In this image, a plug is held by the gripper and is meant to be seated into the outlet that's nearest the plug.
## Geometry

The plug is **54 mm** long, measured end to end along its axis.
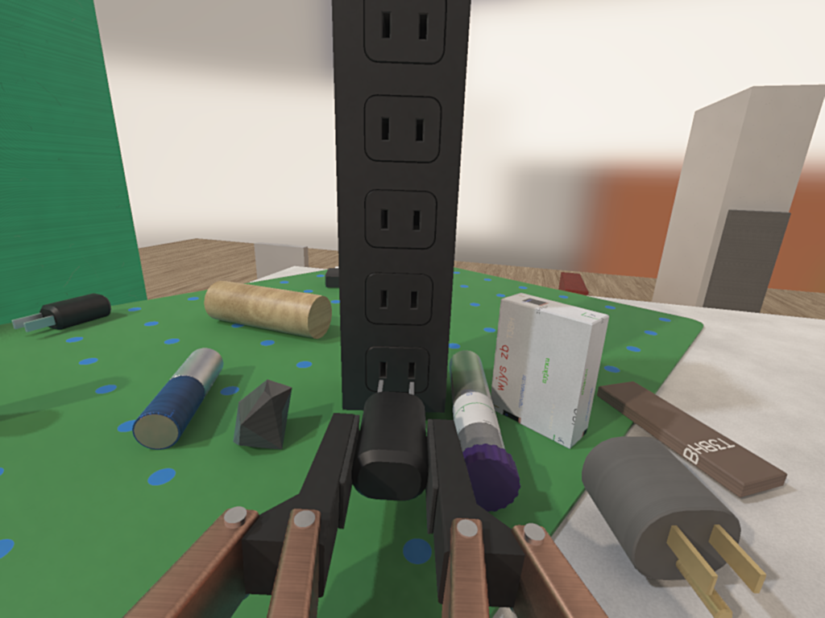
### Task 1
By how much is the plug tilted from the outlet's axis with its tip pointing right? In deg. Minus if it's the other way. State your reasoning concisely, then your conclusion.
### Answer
Tip at (396, 387)
50 mm back along its center line: (390, 471)
If it were straight, that would be at (390, 471)
The difference has a component of 0.0 px right
At about 3.34 px/mm, that's 0.0 / 3.34 = 0.0 mm
Its rear end leans asin(0.0 / 50) = 0° that way
So: 0

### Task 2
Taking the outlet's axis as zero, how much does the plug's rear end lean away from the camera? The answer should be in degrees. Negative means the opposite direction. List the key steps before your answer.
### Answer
If it were straight, the plug would be seen about 30° from end-on
It's seen about 30° from end-on
Its rear end leans 30 - 30 = 0°
So: 0

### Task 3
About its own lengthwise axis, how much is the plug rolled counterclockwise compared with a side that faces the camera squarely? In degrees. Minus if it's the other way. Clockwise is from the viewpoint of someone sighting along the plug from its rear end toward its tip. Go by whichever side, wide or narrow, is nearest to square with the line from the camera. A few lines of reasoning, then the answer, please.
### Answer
Across its tip, its midline runs from (379, 386) to (413, 388)
Square to the camera, that would run from (379, 386) to (413, 388)
So it's rolled about 0°
So: 0

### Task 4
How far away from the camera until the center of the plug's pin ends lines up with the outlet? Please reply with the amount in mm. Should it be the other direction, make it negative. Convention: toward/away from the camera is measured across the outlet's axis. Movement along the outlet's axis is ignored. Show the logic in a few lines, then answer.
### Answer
Tip at (396, 387), outlet at (397, 370)
Gap along the axis ≈ 11.7 mm
Pushed straight in, it lands at (397, 374)
Its miss has a component of 4.0 px away from the camera
Scale that way ≈ 2.02 px/mm
Offset = 4.0 / 2.02 = 2.0 mm
So: -2.0

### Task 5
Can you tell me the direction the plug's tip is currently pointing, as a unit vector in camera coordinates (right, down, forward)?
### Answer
[0.00, -0.31, 0.95]
